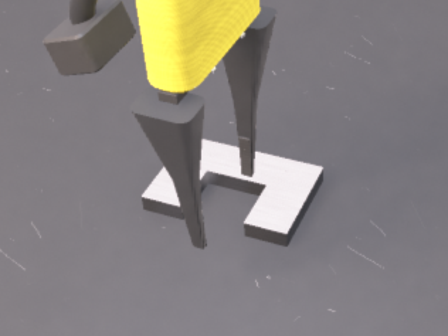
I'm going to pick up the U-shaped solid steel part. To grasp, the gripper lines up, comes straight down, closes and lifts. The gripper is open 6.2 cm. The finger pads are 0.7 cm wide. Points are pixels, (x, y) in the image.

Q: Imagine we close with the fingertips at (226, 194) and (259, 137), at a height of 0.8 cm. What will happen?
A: It's held firmly, and lifts cleanly.
